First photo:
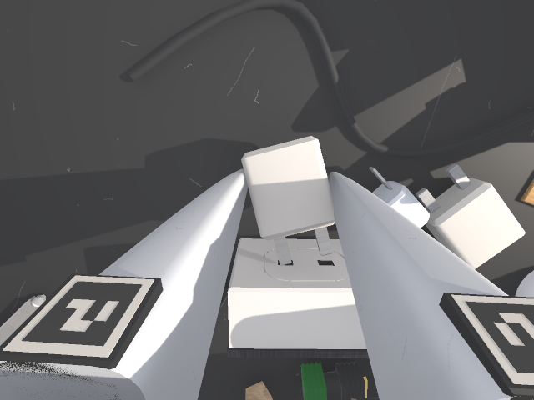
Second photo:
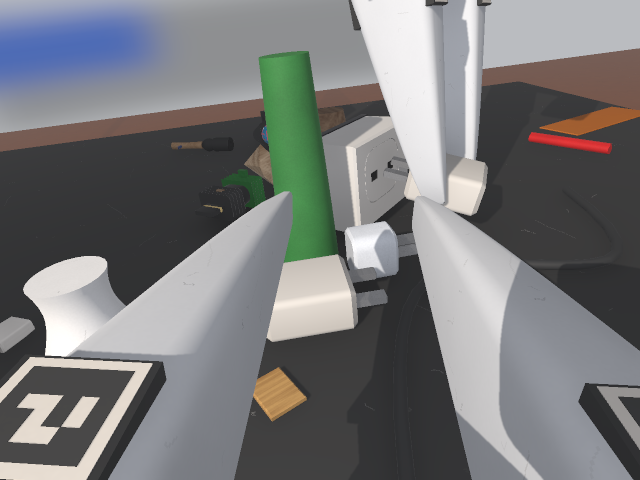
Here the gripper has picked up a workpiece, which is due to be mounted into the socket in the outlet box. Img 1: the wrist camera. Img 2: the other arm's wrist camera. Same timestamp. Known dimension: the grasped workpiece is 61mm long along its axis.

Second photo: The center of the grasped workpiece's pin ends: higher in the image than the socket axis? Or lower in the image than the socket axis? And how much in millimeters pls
higher, 3.3 mm
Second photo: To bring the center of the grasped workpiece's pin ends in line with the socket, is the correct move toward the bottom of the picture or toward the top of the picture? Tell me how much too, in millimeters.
down, 3.3 mm
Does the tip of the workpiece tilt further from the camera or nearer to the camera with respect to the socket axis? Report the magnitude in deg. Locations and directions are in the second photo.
nearer, 19°
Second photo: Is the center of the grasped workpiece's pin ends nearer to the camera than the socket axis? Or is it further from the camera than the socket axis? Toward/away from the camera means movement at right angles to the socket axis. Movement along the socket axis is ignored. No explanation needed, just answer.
nearer
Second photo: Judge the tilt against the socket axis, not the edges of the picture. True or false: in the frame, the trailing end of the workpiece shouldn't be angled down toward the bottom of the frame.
True
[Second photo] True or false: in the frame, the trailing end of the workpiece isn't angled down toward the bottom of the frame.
False
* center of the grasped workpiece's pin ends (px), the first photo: [306, 258]
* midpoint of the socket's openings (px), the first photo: [305, 262]
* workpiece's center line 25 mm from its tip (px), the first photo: [294, 213]
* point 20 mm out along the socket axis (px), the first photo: [307, 228]
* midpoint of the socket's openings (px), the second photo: [382, 170]
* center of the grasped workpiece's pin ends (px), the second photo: [388, 165]
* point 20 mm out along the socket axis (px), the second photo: [410, 173]
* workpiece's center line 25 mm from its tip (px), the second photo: [425, 175]
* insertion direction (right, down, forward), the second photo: [-0.81, -0.20, 0.55]
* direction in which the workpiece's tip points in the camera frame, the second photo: [-0.93, -0.28, 0.23]
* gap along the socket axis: 4.0 mm
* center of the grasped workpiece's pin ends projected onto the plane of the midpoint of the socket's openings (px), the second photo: [382, 165]
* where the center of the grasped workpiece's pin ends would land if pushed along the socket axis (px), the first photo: [305, 265]
